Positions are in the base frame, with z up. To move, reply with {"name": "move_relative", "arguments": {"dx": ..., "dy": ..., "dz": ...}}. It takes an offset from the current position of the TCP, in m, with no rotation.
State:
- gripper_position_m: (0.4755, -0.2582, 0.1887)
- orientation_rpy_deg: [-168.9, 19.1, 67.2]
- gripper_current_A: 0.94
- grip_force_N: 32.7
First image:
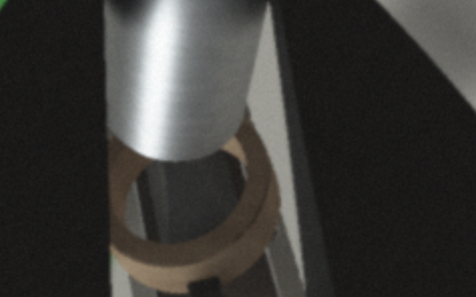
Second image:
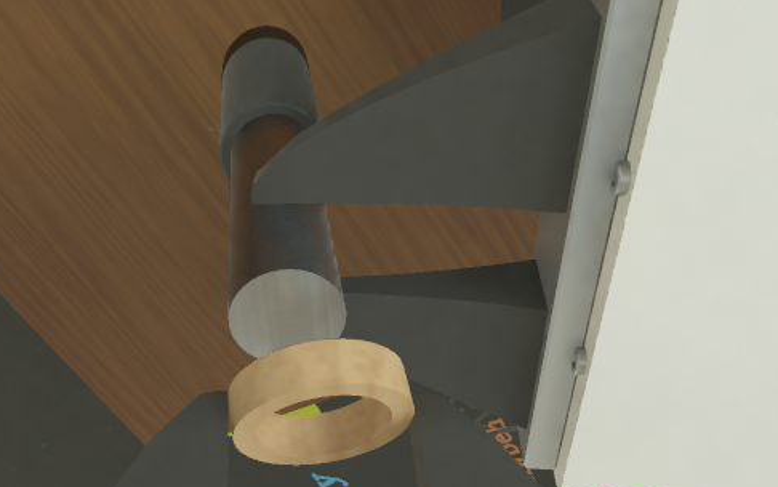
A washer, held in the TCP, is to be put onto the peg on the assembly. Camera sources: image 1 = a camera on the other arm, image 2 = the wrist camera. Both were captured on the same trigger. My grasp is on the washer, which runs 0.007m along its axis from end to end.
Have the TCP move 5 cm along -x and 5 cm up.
{"name": "move_relative", "arguments": {"dx": -0.0500, "dy": 0.0000, "dz": 0.0500}}

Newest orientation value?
[-168.9, 19.1, 67.2]
